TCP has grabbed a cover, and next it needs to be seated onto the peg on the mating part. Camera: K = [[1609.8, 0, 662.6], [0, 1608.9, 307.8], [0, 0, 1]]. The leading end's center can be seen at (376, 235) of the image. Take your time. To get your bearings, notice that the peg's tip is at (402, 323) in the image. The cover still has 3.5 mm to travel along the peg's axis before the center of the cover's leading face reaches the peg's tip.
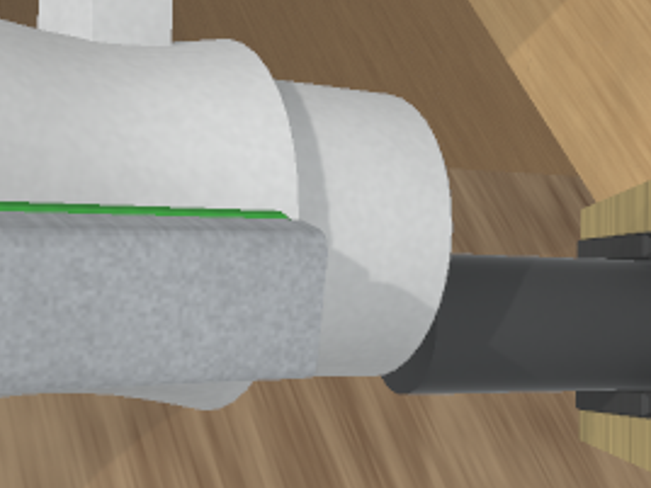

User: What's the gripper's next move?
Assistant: Tilt the cover's rear end 4° to the far side, pivoting on its leading end. Shift the cover 7.5 mm toward the bottom of the picture and 1.8 mm to the far side. Then slide it straight on.

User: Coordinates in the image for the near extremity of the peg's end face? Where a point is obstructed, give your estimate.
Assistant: (436, 325)

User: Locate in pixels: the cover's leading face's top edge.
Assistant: (381, 95)

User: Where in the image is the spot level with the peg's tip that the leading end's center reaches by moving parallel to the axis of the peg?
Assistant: (413, 237)
